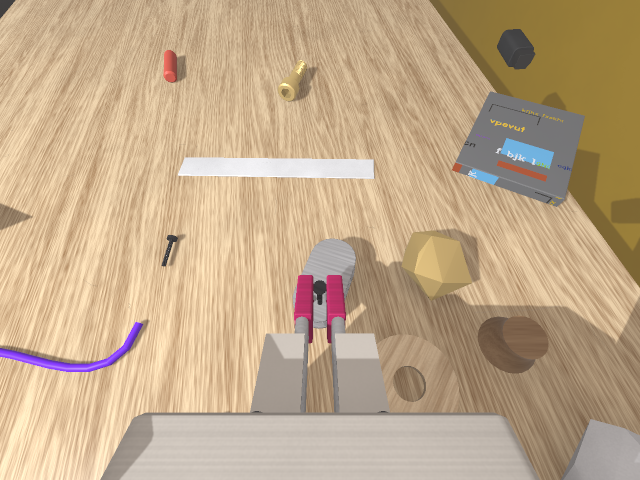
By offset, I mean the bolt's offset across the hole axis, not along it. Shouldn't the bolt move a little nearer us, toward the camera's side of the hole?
No

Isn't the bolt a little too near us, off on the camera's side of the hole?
Yes

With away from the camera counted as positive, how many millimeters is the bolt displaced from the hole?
-5 mm

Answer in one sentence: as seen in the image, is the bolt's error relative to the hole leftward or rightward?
Its error is rightward.

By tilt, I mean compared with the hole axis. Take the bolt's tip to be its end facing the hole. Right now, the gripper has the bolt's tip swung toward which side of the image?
Left

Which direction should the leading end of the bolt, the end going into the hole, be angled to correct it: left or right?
right
